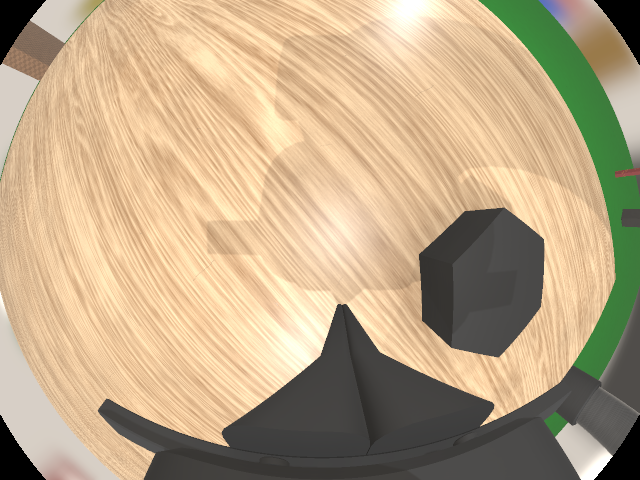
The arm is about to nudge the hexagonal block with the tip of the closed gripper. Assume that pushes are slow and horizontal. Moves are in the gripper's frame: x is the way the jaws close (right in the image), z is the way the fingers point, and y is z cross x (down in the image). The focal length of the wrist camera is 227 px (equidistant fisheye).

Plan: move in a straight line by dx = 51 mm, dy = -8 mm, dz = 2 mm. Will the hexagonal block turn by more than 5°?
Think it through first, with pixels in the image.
The push goes from [341, 309] to [445, 289].
In the image, it goes mostly right.
The center of mass is at [486, 282]. Projected to the push's height, it's at [475, 279].
The push's line passes through the center of mass.
Pushing right, through the center of mass, slides it with almost no turn.
Answer: No
